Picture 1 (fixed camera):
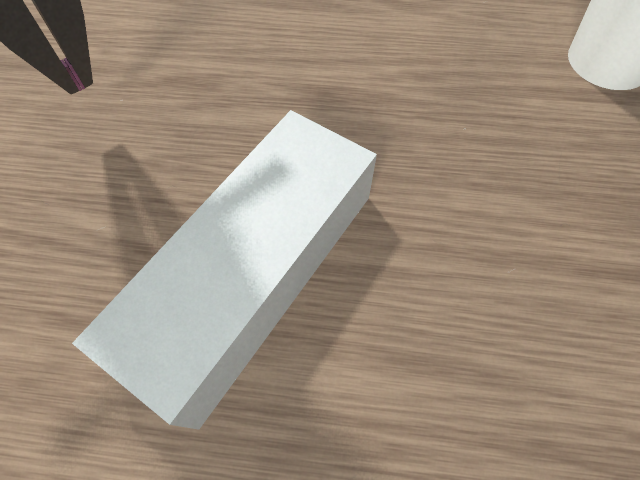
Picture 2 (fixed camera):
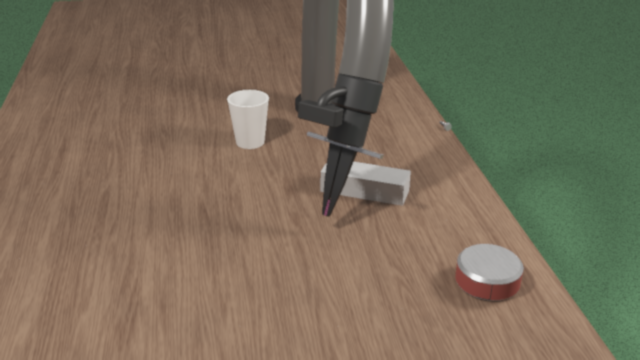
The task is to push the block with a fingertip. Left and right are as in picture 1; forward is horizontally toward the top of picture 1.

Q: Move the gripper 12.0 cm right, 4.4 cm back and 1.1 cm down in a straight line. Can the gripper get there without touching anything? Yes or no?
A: No
